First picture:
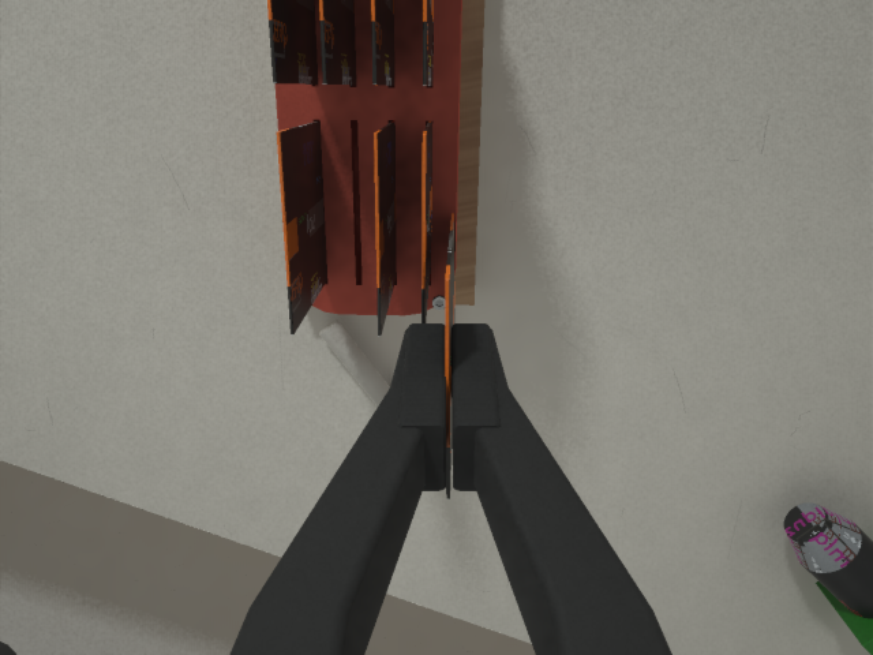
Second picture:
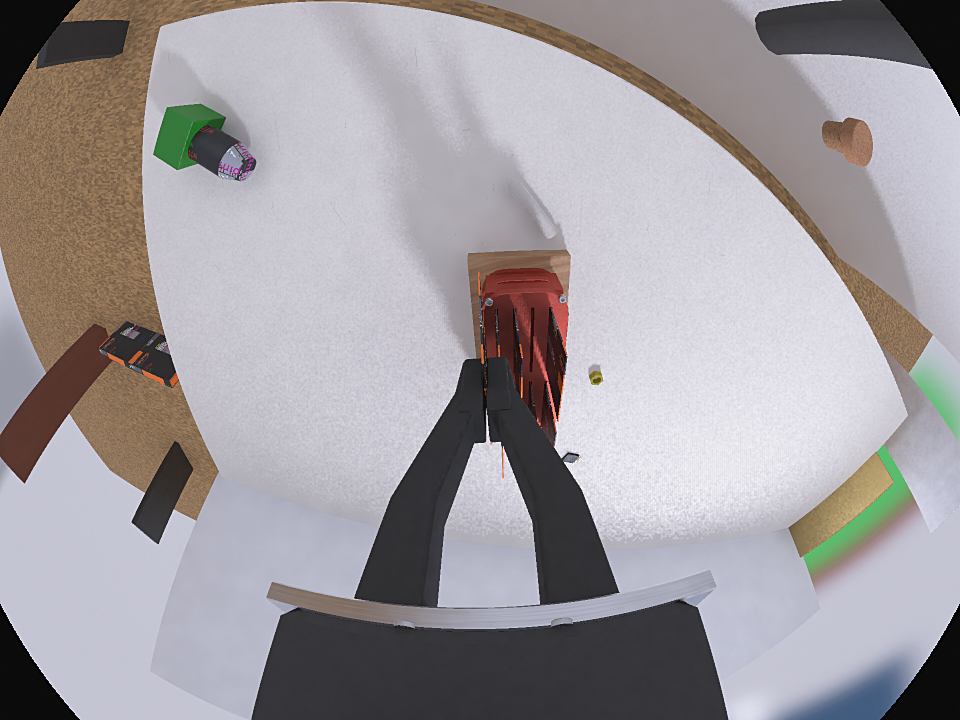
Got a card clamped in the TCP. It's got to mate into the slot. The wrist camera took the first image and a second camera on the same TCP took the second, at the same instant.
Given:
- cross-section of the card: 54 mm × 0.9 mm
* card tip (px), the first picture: (453, 291)
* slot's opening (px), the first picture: (356, 206)
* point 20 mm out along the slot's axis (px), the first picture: (348, 217)
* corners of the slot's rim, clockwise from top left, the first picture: (350, 120), (357, 120), (362, 284), (355, 284)
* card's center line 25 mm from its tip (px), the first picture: (452, 312)
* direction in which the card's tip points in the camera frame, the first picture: [0.04, -0.33, 0.94]
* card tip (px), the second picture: (482, 309)
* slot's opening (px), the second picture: (531, 341)
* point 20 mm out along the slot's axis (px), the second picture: (535, 359)
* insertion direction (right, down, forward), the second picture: [0.00, -0.62, 0.79]
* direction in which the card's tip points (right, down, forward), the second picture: [-0.02, -0.63, 0.77]
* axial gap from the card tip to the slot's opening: 0.19 cm
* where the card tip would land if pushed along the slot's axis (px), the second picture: (482, 308)
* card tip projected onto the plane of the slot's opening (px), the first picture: (453, 289)
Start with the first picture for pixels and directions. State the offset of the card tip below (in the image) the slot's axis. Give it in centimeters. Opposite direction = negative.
2.92
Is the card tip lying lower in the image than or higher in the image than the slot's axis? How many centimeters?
2.92 cm lower
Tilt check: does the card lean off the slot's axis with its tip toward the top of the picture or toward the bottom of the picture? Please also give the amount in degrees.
1.2° down
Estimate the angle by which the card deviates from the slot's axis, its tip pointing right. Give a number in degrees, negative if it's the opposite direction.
1.5
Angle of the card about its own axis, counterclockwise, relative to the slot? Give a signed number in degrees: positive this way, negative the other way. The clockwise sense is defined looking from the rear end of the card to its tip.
1.3
